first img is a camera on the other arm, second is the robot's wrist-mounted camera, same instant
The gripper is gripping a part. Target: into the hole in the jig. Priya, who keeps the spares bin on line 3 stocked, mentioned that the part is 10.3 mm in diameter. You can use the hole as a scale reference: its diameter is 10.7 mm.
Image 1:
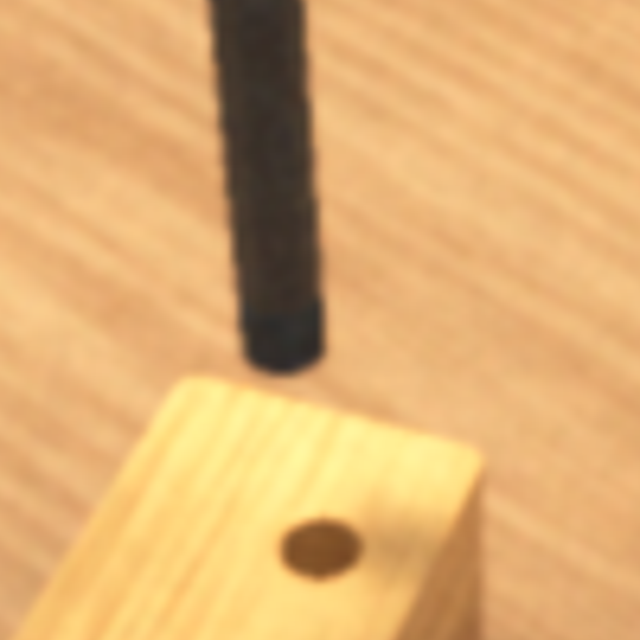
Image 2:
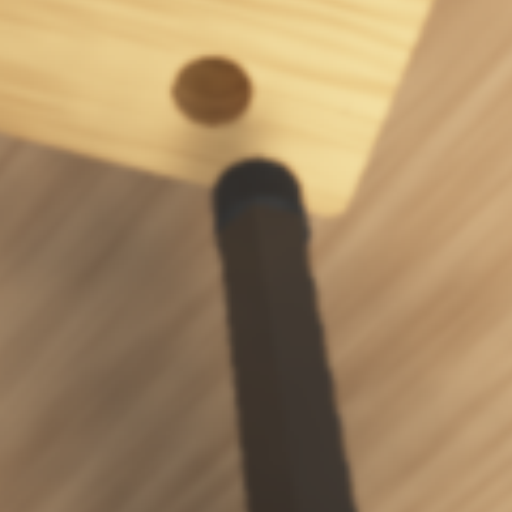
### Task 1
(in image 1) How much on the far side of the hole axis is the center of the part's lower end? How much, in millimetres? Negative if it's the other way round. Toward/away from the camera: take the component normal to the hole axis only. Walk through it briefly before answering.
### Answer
Image 1: leading end at x=284, y=354, hole at x=321, y=548
Image 2: leading end at x=256, y=191, hole at x=212, y=91
Let g be the gap along the axis, d the offset away from image 1's camera, and s the offset to the right in image 1
s ≈ -2.4 mm
In image 1 it looks 23.2 mm out along the axis: 0.66 g + 0.75 d = 23.2
In image 2 it looks 5.0 mm across the axis (right is positive): 0.98 d + 0.18 s = 5.0
Solving: g = 28.9 mm, d = 5.5 mm
Answer: 5.5

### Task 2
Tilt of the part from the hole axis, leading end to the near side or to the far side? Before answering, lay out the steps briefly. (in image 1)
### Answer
If it were straight, the part would be seen about 46° from end-on
It's seen about 49° from end-on
Its back end leans 49 - 46 = 3° to the far side, so its leading end points to the near side
Answer: Near side

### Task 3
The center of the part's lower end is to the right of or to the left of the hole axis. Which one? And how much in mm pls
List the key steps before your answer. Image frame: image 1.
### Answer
Leading end at x=284, y=354, hole at x=321, y=548
Gap along the axis ≈ 28.9 mm
Pushed straight in, it lands at x=299, y=517
Its miss has a component of 19.5 px left
Scale that way ≈ 8.03 px/mm
Offset = 19.5 / 8.03 = 2.4 mm
Answer: Left, 2.4 mm

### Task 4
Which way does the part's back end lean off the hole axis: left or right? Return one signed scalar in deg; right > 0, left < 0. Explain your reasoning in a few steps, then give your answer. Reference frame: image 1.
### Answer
Leading end at x=284, y=354
30 mm back along its center line: x=268, y=149
If it were straight, that would be at x=267, y=159
The difference has a component of 1.4 px right
At about 9.19 px/mm, that's 1.4 / 9.19 = 0.2 mm
Its back end leans asin(0.2 / 30) = 0° that way
Answer: 0
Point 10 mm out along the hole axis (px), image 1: x=316, y=494
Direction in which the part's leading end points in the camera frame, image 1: [-0.03, 0.75, 0.67]
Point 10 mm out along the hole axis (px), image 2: x=212, y=130
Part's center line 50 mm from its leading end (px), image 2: x=302, y=509
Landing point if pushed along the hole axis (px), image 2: x=251, y=68

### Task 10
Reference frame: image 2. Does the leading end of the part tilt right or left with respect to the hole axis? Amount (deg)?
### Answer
Left, 3 deg

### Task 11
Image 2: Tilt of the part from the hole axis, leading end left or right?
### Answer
Left
